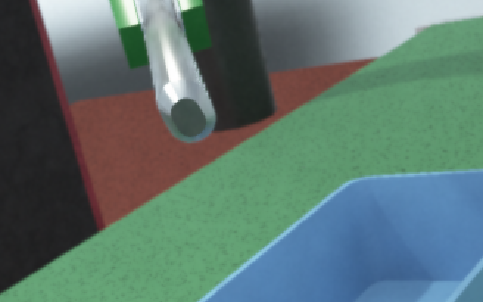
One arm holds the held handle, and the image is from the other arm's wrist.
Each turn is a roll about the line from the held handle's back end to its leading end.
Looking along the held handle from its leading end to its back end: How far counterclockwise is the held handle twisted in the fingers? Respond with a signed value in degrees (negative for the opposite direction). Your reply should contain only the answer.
+15

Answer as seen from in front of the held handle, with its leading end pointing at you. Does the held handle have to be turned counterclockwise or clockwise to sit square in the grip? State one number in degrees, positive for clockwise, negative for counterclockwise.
+15

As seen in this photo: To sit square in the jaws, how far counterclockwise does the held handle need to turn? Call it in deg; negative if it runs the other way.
-15

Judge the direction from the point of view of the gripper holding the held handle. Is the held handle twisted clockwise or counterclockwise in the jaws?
clockwise
